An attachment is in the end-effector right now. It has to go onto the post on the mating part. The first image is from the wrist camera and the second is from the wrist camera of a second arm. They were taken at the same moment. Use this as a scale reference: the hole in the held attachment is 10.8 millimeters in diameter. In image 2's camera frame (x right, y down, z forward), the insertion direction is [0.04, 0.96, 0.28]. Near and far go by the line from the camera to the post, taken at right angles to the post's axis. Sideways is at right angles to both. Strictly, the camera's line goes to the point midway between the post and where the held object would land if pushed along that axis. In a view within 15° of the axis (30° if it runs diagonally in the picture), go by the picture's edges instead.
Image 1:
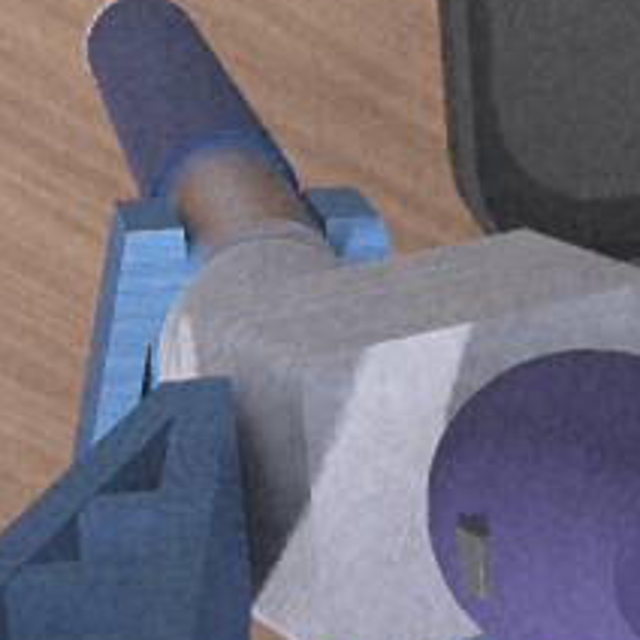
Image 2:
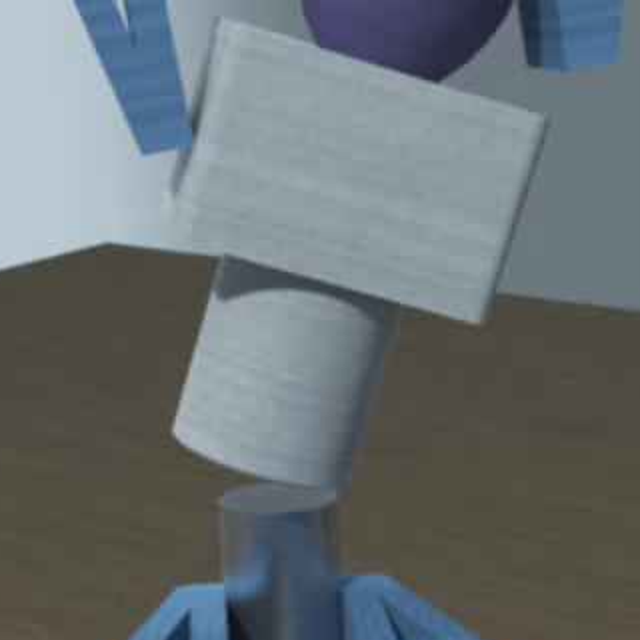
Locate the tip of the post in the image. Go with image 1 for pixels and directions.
(271, 292)
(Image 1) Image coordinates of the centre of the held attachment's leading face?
(261, 350)
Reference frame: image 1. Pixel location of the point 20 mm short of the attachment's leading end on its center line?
(398, 417)
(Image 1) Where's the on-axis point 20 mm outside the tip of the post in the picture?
(308, 362)
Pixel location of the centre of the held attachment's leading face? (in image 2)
(261, 457)
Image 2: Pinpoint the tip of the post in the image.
(278, 497)
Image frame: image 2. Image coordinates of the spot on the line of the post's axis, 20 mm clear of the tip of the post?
(266, 270)
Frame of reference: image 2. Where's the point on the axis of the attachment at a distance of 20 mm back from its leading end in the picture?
(327, 232)
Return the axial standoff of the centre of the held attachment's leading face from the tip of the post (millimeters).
4.4
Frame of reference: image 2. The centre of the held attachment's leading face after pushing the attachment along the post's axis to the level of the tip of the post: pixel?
(264, 507)
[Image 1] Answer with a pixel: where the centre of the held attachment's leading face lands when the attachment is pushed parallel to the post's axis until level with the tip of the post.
(254, 335)
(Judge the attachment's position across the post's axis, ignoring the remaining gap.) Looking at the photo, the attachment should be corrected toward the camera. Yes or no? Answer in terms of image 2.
No
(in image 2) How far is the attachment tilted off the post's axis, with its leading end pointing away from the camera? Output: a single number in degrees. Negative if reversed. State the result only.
-0.5
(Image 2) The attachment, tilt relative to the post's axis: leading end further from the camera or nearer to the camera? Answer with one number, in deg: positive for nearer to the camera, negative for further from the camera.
0.5
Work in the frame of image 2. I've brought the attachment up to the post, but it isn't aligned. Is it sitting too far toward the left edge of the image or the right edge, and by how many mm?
The left edge, 1.3 mm
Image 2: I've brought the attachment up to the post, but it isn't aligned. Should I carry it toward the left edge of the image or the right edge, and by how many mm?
The right edge, 1.3 mm
